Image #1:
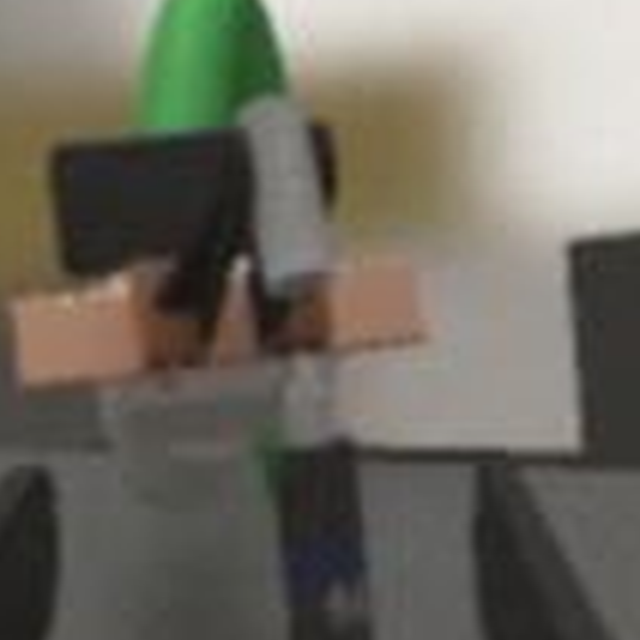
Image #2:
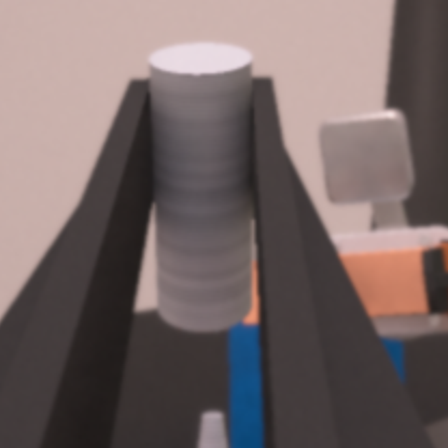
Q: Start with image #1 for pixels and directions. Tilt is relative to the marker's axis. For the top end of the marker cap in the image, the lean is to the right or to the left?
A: left

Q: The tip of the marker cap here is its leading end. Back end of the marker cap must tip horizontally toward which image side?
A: Right

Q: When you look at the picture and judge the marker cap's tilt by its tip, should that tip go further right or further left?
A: The tip should go further left.

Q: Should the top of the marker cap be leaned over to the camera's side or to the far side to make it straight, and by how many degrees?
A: To the camera's side, 21.4 degrees.

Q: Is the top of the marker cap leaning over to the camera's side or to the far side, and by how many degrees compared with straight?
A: To the far side, 21.4 degrees.

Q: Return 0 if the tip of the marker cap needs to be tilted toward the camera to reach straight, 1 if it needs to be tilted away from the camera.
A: 1

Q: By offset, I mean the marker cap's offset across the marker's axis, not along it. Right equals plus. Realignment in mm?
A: -1.1 mm
